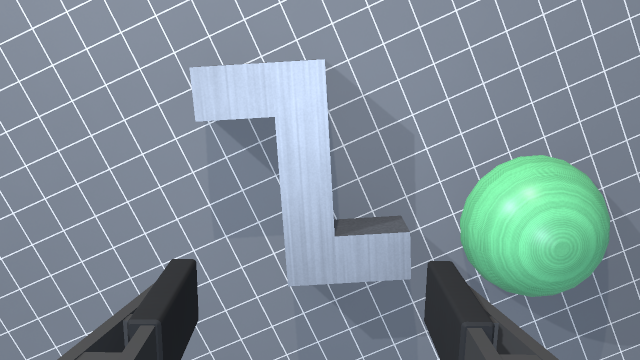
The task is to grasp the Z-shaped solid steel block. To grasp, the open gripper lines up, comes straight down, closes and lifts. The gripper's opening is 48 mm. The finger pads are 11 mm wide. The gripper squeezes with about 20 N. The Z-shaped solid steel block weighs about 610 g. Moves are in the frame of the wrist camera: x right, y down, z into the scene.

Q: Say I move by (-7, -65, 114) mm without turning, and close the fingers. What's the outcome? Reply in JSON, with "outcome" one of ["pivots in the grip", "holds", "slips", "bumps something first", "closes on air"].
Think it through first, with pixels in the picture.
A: Open fingertips: (243, 80) and (357, 81)
Their height above the table: 5 mm
Way in: a finger hits the Z-shaped solid steel block at (236, 99).
Answer: {"outcome": "bumps something first"}

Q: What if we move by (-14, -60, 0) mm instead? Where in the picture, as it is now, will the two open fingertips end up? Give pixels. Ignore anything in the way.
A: (133, 3) and (361, 7)

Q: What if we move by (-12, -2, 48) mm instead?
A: (195, 249) and (355, 250)

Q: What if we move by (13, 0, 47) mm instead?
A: (275, 258) and (436, 259)
